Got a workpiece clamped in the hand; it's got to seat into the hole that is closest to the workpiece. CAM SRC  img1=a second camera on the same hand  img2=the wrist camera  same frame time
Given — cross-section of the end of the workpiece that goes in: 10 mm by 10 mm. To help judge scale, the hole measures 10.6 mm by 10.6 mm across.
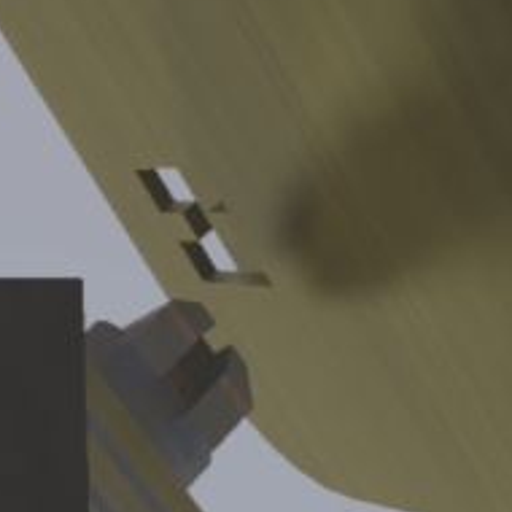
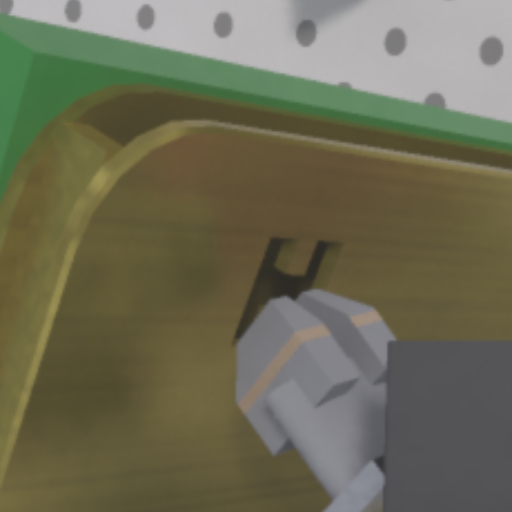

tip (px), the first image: (199, 346)
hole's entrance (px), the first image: (202, 227)
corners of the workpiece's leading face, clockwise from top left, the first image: (153, 329), (201, 302), (246, 364), (197, 388)
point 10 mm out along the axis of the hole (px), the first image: (104, 308)
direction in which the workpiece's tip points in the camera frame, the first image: [0.57, -0.60, 0.56]
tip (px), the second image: (277, 316)
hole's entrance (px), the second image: (288, 293)
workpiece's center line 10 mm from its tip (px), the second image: (343, 409)
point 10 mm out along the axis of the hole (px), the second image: (368, 346)
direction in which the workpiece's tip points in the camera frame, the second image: [-0.57, -0.81, 0.13]
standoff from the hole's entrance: 5 mm
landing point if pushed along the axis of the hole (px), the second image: (236, 288)
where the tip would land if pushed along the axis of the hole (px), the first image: (247, 306)
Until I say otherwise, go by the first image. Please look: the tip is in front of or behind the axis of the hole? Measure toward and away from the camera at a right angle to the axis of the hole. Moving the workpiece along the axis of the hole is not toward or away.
behind
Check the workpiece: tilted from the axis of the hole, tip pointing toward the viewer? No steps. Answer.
no
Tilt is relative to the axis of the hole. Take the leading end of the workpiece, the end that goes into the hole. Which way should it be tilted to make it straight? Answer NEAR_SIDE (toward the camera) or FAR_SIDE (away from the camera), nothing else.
NEAR_SIDE
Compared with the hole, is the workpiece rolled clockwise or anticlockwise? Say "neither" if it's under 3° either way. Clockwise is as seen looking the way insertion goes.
anticlockwise
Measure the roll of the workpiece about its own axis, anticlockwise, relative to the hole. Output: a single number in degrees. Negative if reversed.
11.4
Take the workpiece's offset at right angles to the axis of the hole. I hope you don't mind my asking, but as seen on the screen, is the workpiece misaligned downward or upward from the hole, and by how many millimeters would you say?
Downward, 7 mm
